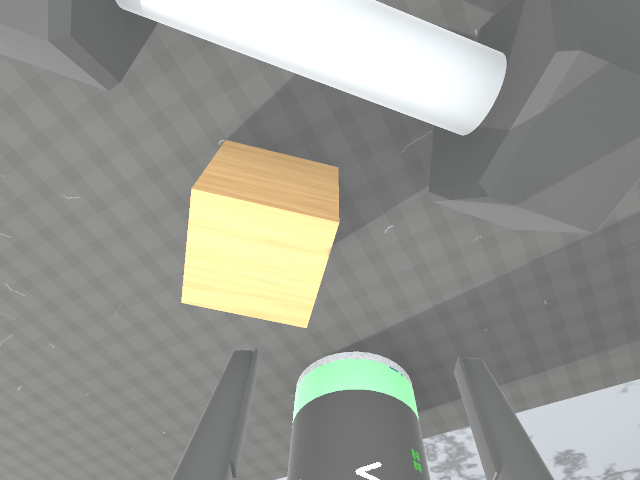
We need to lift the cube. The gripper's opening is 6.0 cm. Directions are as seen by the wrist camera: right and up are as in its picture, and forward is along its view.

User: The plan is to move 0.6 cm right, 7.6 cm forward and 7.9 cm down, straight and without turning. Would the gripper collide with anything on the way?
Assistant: Yes
